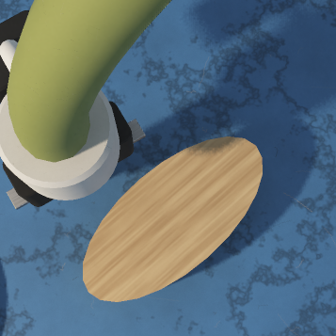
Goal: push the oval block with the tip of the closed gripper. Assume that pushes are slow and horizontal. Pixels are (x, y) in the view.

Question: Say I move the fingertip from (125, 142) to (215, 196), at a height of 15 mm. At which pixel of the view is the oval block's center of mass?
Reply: (172, 220)

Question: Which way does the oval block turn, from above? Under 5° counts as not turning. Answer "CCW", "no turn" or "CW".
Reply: CW
